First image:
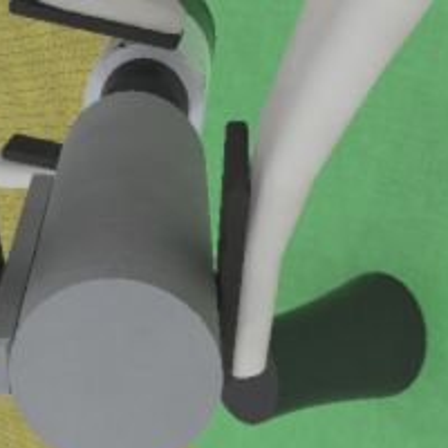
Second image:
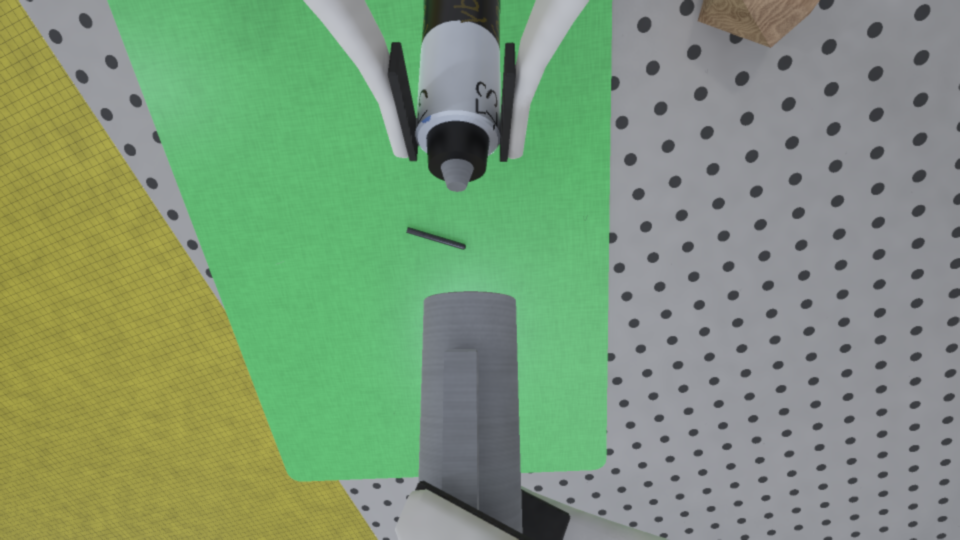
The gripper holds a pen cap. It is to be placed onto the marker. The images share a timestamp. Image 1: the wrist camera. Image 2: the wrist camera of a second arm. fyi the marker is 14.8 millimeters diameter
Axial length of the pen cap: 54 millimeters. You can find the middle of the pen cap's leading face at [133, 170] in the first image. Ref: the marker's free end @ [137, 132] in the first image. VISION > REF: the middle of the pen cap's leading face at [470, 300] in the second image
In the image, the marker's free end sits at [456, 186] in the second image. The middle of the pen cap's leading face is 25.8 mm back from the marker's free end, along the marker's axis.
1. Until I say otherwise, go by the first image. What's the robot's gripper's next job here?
Tilt the pen cap's back end 4 degrees left, pivoting on its leading end. Shift the pen cap 1 mm left and 4 mm away from the camera. Then slide it straight on.
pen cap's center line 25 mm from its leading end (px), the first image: [126, 248]
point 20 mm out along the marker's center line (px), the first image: [124, 179]
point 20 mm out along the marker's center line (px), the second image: [454, 271]
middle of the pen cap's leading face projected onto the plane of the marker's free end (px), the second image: [472, 189]
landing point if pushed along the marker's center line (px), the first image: [149, 110]
